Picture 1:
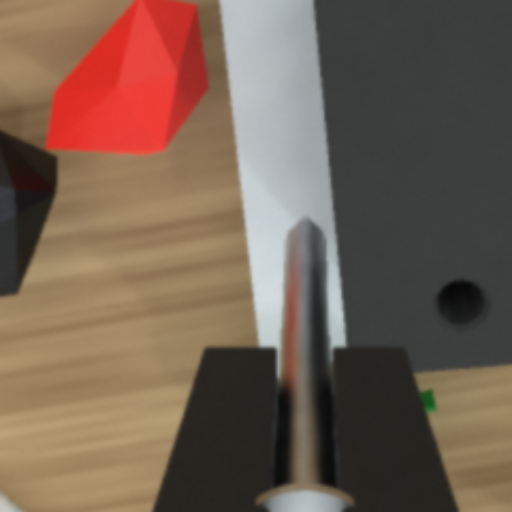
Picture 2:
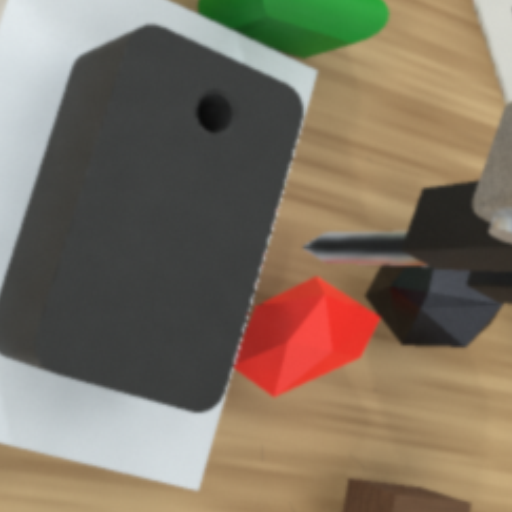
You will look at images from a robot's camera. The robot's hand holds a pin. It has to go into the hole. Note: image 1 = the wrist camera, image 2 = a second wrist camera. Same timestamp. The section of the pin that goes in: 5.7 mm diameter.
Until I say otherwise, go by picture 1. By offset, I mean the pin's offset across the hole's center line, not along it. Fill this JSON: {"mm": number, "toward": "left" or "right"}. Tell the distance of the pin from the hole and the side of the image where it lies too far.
{"mm": 21, "toward": "left"}

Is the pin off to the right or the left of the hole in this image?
The left

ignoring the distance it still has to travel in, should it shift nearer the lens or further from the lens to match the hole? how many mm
further from the lens, 21 mm

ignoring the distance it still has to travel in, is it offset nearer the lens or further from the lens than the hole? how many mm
nearer the lens, 21 mm

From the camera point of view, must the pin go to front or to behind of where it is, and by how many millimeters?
To behind, 21 mm
